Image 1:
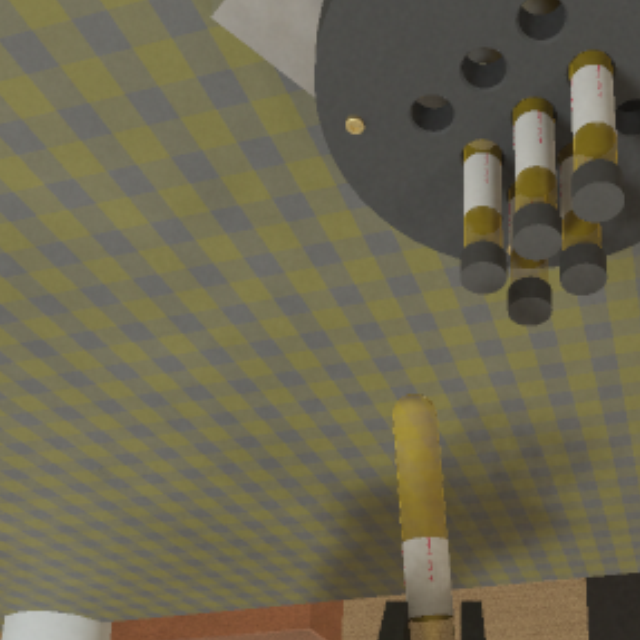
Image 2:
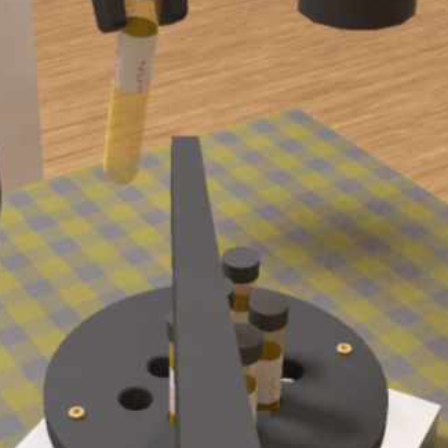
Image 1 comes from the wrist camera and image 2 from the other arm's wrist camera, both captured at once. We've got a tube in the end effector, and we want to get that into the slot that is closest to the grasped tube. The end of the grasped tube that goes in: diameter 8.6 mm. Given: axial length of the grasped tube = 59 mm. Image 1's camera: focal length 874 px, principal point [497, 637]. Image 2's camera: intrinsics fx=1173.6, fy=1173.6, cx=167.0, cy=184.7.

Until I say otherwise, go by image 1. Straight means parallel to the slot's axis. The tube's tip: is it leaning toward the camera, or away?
toward

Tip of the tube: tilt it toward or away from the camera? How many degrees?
Away, 10.3°

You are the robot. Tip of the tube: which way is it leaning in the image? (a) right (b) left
b

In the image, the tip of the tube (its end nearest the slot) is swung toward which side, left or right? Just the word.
left

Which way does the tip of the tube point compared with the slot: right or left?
Left

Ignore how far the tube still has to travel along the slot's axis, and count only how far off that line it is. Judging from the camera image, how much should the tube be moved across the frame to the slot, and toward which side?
3 mm toward the right

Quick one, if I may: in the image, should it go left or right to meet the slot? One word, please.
right
